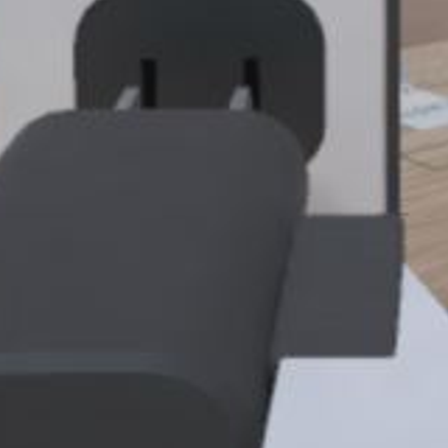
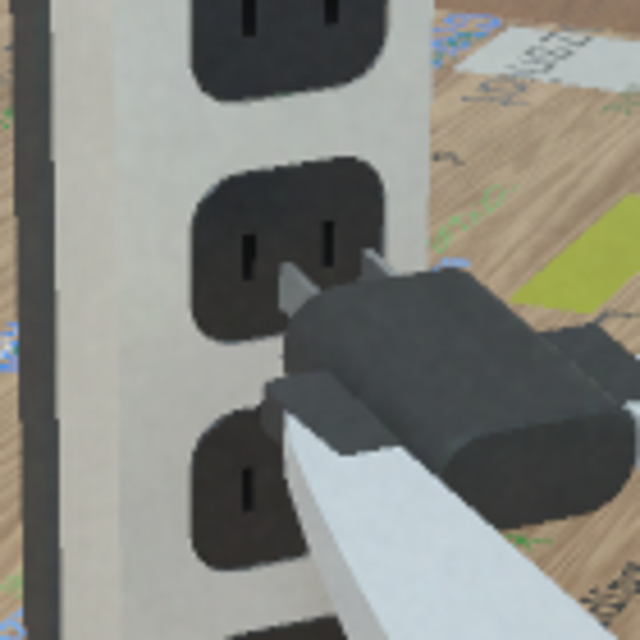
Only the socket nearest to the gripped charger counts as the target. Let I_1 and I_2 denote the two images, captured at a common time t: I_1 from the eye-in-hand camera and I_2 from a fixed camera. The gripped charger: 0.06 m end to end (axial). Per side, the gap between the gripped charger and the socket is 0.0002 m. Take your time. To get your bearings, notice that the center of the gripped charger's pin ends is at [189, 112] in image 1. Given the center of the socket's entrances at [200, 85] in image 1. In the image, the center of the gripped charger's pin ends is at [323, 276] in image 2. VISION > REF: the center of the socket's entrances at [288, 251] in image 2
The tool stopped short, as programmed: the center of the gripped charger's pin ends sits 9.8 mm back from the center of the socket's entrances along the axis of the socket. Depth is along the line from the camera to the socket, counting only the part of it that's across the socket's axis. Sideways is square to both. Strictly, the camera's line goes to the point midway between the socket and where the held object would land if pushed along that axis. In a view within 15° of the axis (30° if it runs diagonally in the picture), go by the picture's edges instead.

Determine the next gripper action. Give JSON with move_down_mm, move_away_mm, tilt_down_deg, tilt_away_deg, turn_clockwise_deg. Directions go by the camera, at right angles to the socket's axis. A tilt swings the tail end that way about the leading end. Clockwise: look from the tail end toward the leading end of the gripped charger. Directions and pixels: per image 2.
{"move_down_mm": -0.3, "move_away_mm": -0.7, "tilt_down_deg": -6, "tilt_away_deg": -4, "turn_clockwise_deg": 0}
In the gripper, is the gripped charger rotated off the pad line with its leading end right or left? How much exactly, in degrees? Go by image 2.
0°
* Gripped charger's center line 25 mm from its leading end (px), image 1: [142, 217]
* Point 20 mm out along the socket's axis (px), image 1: [169, 133]
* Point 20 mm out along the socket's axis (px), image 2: [356, 294]
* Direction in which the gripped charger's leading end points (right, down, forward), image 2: [-0.43, -0.52, 0.74]
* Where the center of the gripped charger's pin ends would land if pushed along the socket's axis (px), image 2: [290, 255]
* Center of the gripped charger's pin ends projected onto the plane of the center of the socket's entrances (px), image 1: [203, 90]
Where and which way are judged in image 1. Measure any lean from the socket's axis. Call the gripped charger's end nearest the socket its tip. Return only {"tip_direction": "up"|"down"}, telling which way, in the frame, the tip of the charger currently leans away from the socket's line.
{"tip_direction": "up"}
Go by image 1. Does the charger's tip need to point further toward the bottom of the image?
Yes
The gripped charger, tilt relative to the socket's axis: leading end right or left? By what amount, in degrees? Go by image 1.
1° right
